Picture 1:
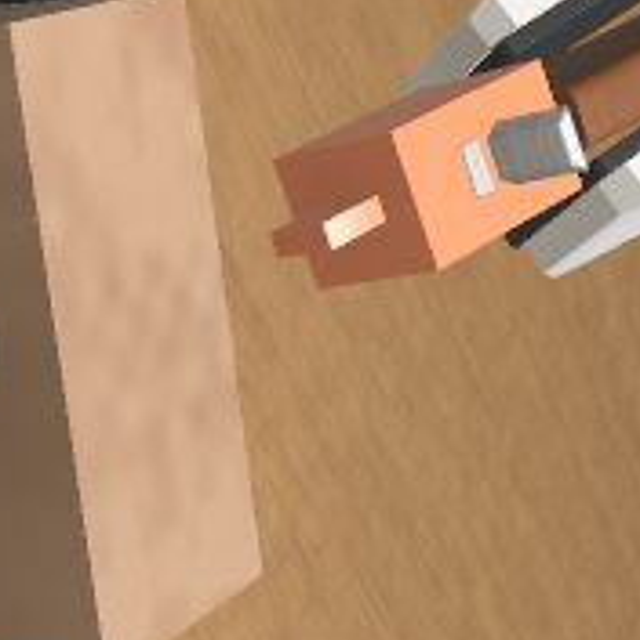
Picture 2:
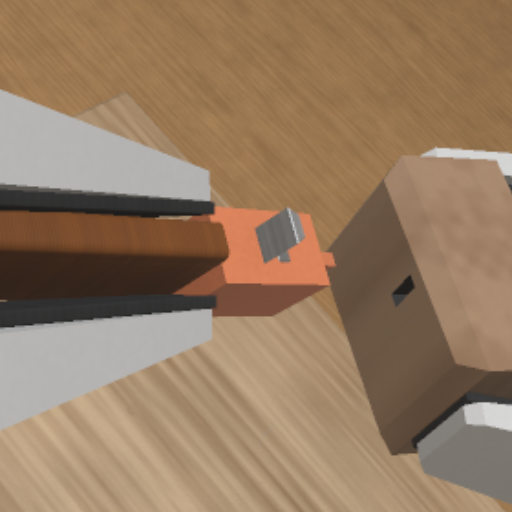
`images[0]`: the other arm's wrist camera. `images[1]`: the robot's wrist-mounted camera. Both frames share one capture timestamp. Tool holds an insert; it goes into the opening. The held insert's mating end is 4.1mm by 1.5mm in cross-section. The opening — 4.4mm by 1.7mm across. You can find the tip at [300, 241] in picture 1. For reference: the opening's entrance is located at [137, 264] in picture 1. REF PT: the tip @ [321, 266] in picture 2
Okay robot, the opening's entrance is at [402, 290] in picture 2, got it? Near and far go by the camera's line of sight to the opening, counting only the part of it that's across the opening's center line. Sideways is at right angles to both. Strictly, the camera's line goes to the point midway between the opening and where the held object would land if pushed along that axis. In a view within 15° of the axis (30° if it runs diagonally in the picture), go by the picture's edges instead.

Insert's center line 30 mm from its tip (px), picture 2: [86, 259]
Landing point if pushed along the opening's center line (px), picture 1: [190, 291]
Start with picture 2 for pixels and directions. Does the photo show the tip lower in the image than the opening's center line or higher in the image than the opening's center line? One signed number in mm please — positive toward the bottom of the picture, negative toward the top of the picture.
-2.7
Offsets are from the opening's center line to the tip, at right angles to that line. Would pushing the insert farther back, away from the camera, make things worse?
No
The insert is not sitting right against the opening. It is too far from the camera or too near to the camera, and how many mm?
Too near to the camera, by 1.6 mm.
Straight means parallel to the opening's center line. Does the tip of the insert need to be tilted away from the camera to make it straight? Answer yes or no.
no
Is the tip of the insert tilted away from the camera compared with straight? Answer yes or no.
yes
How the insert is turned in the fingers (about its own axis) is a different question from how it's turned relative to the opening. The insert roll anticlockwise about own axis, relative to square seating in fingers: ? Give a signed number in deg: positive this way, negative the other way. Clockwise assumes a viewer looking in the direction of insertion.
+22
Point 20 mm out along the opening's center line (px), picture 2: [244, 292]
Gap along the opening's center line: 11.6 mm
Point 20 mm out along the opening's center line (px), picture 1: [321, 187]
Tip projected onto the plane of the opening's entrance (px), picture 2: [411, 266]
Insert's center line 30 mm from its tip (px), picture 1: [607, 80]
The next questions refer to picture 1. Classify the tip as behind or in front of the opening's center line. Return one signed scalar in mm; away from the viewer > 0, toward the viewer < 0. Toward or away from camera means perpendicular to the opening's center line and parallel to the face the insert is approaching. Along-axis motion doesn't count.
-2.2
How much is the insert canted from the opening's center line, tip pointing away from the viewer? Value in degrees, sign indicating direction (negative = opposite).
+15
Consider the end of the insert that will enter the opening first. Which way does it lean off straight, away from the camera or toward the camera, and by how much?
Away from the camera, 15°
